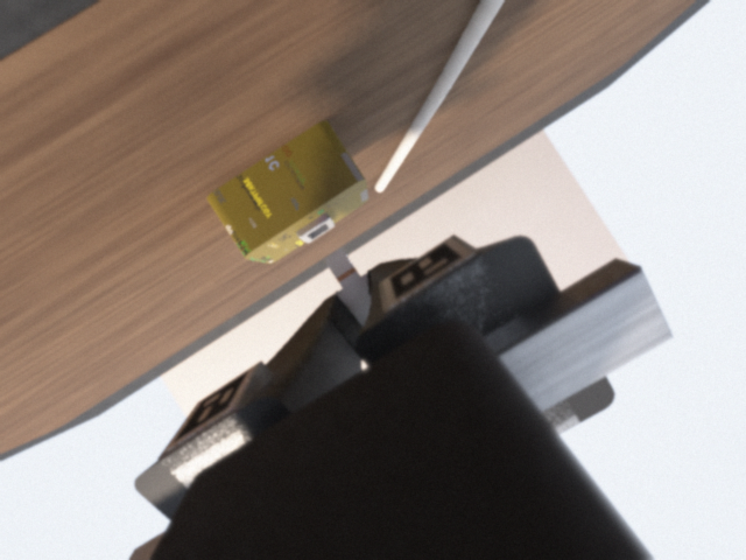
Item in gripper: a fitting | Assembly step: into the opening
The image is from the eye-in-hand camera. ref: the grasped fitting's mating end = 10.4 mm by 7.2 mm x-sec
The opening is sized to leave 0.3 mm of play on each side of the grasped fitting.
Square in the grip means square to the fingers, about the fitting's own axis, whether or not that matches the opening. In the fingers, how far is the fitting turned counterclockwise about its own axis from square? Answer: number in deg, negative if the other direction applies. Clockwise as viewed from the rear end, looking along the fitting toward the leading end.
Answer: -7.0
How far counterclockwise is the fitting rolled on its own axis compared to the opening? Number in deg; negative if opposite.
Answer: 0.0
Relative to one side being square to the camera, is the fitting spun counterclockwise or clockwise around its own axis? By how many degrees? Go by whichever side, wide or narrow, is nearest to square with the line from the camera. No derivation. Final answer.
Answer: Counterclockwise, 3.2 degrees
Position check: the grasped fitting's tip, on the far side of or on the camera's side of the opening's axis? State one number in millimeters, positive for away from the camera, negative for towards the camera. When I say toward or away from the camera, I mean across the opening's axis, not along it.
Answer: -0.2
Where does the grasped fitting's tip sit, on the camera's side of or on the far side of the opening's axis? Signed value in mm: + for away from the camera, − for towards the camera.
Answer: -0.2
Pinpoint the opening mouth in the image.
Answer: (318, 231)
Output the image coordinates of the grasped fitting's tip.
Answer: (334, 255)
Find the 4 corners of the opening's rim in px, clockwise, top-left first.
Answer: (306, 235), (325, 223), (329, 228), (312, 239)
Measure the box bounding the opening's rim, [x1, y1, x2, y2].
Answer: [306, 223, 329, 239]
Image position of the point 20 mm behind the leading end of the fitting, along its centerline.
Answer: (365, 302)
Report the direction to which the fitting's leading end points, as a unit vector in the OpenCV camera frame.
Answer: [-0.55, -0.84, 0.01]
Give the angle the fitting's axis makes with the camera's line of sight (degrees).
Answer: 82.5 degrees
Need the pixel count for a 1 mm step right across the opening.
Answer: 2.8
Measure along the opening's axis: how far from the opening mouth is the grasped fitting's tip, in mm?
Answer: 10.0 mm
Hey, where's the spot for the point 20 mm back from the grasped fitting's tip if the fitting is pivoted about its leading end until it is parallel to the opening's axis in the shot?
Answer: (365, 302)
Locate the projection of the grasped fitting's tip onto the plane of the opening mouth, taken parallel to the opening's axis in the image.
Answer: (318, 231)
